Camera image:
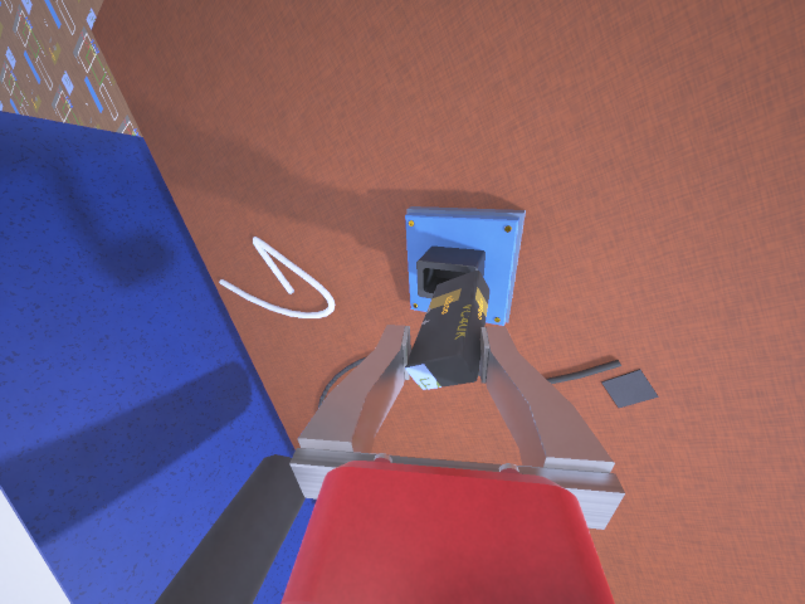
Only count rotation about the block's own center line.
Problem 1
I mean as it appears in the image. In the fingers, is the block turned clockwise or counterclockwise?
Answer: Counterclockwise
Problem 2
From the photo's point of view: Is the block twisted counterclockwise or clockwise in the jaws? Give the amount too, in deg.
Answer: Counterclockwise, 29.6°
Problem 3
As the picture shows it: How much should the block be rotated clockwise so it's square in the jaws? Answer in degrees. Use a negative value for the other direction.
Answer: 29.6
